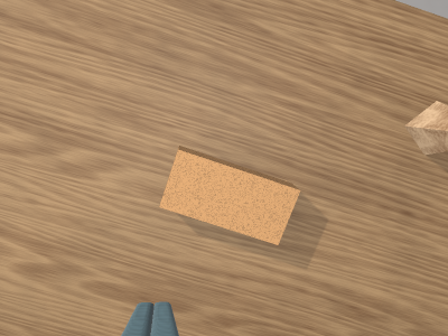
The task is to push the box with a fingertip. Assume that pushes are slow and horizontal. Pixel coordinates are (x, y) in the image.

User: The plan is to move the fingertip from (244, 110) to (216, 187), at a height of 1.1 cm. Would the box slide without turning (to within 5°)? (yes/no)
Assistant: no
